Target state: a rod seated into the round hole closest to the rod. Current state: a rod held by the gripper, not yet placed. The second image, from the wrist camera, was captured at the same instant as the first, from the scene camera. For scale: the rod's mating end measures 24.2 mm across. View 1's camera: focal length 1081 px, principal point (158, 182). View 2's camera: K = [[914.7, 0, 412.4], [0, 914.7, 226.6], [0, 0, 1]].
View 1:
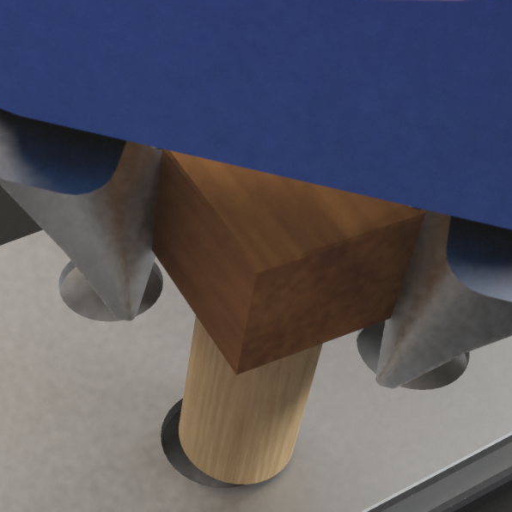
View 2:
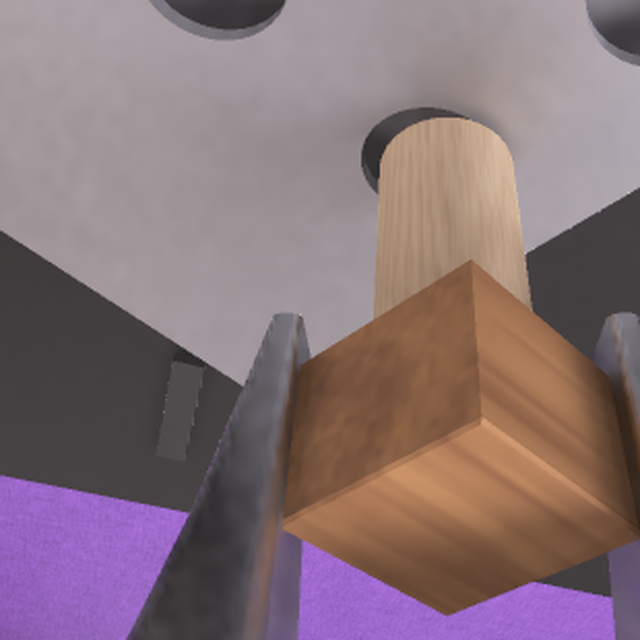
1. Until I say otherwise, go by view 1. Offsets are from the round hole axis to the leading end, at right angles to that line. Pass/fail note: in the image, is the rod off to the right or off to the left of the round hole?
Off to the right

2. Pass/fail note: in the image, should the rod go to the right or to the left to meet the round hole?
To the left

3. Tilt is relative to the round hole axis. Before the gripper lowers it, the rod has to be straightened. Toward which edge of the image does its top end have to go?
Left

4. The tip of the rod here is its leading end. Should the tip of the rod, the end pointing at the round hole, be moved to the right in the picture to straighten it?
Yes
